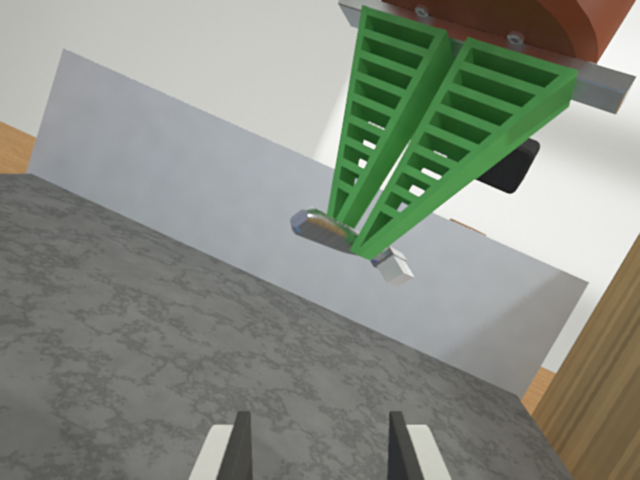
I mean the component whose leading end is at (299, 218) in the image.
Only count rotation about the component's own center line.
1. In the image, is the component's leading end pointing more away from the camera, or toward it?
Toward
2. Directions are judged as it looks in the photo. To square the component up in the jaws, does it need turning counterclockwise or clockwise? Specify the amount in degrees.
27° counterclockwise
